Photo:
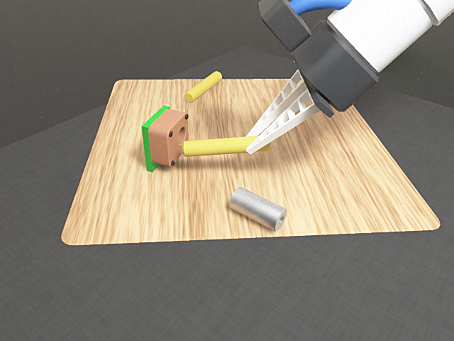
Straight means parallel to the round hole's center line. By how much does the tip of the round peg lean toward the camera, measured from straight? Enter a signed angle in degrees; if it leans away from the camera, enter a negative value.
13.7°
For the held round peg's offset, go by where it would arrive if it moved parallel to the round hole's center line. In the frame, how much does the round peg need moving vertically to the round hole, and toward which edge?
14.1 mm, toward the top edge
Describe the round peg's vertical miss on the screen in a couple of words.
Too far down
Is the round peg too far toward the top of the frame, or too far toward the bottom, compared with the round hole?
Too far toward the bottom
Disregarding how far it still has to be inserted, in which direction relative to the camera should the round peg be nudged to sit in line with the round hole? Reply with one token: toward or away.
away
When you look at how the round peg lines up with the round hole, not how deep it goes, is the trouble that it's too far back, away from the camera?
No
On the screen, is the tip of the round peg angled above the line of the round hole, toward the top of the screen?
No
